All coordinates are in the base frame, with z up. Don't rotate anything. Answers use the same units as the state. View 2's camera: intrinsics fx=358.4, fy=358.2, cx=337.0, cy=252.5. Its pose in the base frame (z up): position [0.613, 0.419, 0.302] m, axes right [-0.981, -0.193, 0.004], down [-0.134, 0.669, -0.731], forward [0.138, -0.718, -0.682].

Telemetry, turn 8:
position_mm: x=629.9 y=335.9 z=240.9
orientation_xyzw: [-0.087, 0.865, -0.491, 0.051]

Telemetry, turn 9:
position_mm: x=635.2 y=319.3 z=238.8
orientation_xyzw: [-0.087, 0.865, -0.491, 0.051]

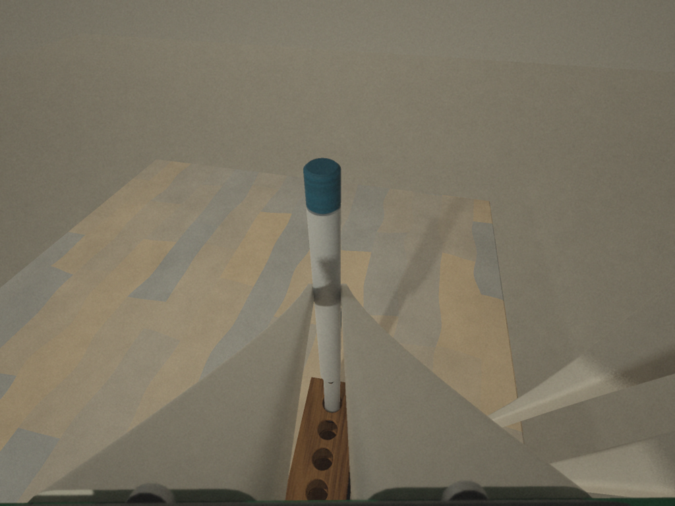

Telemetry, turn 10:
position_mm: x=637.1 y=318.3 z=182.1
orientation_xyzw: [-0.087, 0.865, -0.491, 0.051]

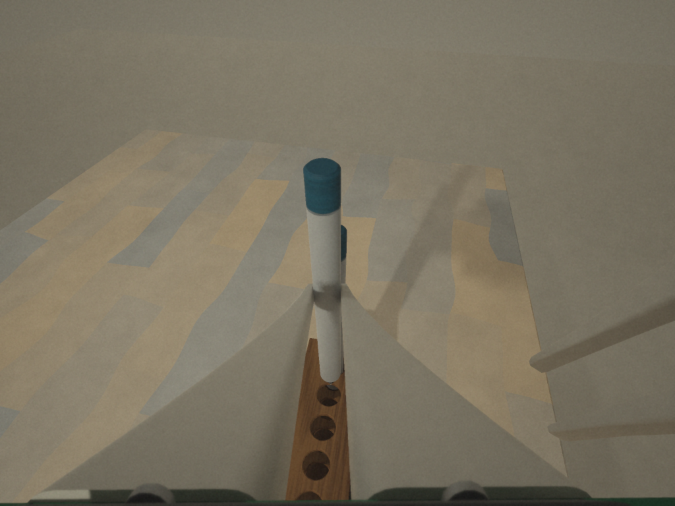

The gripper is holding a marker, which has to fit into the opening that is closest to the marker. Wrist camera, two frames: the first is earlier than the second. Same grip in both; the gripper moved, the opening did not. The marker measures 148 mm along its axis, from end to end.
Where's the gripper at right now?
x=637.1 y=318.3 z=182.1

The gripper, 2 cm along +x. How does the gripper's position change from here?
x=20.0 y=0.0 z=0.0

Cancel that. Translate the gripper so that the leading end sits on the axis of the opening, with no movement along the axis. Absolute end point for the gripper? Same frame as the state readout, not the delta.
x=637.6 y=321.6 z=182.1

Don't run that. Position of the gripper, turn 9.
x=635.2 y=319.3 z=238.8
